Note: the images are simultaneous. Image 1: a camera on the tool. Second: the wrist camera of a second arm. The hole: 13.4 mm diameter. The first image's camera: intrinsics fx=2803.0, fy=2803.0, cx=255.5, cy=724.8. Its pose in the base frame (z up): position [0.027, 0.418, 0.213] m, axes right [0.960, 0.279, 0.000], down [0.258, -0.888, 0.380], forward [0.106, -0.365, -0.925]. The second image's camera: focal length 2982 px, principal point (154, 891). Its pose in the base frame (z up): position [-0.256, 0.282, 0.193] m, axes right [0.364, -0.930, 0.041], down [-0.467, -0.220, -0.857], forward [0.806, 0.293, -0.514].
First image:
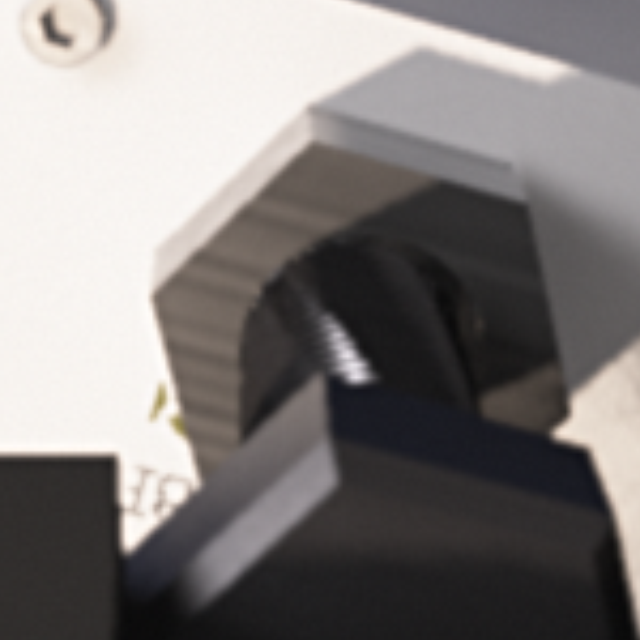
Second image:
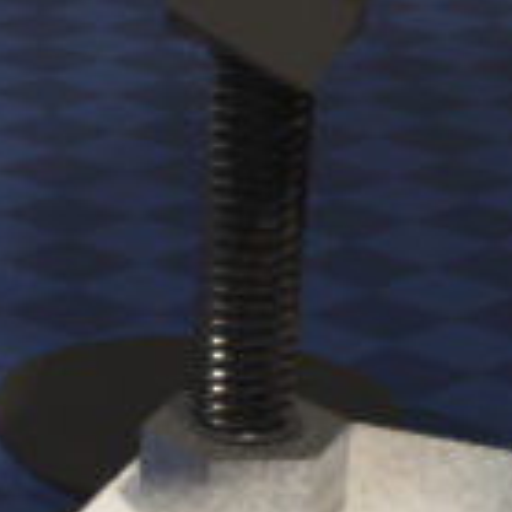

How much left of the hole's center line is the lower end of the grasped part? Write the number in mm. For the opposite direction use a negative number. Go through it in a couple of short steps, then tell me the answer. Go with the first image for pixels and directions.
Tip at (350, 344), hole at (362, 356)
Gap along the axis ≈ 0.1 mm
Pushed straight in, it lands at (350, 343)
Its miss has a component of 12.2 px left
Scale that way ≈ 18.42 px/mm
Offset = 12.2 / 18.42 = 0.7 mm
Answer: 0.7
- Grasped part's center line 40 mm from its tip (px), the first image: (380, 592)
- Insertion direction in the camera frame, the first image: [0.00, -0.38, 0.92]
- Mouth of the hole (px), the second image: (247, 424)
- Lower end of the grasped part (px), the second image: (241, 424)
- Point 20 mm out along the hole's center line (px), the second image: (257, 253)
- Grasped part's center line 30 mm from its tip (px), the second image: (256, 163)
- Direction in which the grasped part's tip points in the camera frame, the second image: [-0.04, 0.86, 0.51]
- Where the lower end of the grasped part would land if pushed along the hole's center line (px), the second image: (240, 425)

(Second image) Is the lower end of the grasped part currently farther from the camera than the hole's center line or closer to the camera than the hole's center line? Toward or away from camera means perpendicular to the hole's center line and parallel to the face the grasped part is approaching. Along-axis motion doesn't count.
Closer
